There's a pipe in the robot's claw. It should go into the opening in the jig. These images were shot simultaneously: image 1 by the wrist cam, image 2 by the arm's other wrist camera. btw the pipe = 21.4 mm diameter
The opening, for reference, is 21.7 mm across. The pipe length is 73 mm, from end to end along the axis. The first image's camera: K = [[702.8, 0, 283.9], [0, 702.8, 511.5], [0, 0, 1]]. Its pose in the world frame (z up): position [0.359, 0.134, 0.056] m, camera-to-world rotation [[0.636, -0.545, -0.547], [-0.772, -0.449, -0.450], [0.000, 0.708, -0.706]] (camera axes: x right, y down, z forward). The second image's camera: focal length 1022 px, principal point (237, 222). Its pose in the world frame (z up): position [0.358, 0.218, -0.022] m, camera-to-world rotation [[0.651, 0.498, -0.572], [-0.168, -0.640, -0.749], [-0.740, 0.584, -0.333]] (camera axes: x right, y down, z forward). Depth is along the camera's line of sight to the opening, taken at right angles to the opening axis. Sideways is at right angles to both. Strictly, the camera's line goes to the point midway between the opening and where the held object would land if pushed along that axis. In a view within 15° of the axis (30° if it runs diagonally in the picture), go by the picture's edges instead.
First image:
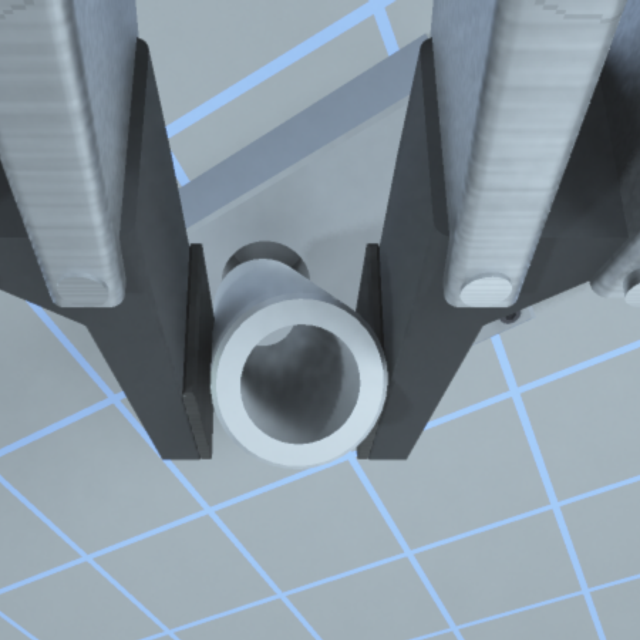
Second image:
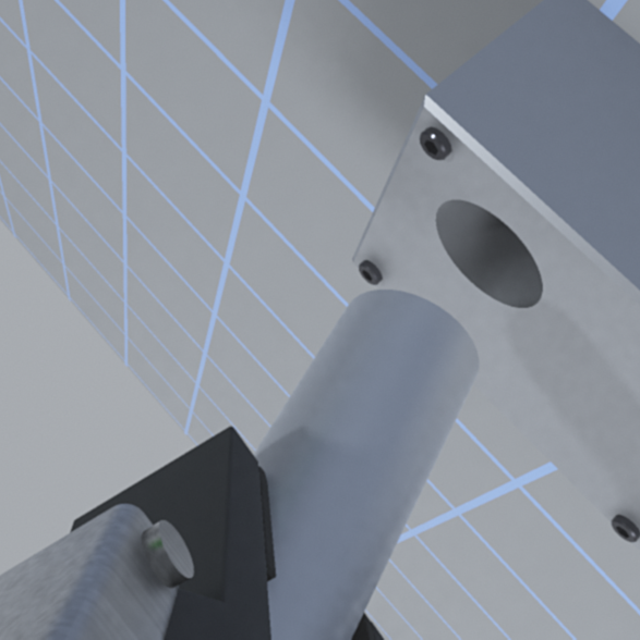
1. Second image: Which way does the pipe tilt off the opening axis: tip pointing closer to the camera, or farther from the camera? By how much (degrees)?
farther, 18 degrees
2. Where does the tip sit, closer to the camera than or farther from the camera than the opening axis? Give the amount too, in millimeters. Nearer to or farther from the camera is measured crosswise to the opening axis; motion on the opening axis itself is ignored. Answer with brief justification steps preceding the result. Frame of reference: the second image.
The second image: tip at (409, 344), opening at (487, 254)
The first image: tip at (263, 311), opening at (266, 284)
Let g be the gap along the axis, d the offset away from the second image's camera, and s the offset downward in the second image
s ≈ 2.1 mm
In the second image it looks 17.3 mm out along the axis: 0.88 g + 0.48 d = 17.3
In the first image it looks 5.6 mm out along the axis: 0.46 g + 0.79 d - 0.42 s = 5.6
Solving: g = 22.3 mm, d = -4.8 mm
Final answer: closer, 4.8 mm
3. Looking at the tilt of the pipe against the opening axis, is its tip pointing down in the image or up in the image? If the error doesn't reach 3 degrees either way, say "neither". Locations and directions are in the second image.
up
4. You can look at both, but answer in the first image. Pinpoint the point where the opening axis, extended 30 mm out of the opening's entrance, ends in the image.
(263, 352)
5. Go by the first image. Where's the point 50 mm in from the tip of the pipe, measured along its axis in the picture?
(283, 352)
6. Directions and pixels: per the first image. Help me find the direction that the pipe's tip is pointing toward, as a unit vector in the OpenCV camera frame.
[-0.09, -0.38, 0.92]
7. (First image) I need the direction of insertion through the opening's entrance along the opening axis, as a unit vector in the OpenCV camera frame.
[0.00, -0.71, 0.71]
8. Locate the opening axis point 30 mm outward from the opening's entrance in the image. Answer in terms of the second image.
(355, 373)
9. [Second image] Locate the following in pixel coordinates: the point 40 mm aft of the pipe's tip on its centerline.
(286, 564)
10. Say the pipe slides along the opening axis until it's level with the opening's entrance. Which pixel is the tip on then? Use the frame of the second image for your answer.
(508, 254)
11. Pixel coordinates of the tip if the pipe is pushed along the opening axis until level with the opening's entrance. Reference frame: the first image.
(265, 263)
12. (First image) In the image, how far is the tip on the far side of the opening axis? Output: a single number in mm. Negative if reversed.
-5.3
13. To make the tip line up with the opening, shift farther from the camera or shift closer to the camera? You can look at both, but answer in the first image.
farther
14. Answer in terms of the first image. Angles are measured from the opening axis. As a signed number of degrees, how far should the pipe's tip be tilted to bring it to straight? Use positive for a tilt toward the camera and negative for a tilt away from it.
+23°
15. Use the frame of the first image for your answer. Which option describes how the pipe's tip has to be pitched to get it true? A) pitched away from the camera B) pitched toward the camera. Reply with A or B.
B
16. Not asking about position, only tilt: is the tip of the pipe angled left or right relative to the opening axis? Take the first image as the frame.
left
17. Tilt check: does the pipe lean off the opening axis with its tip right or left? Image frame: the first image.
left
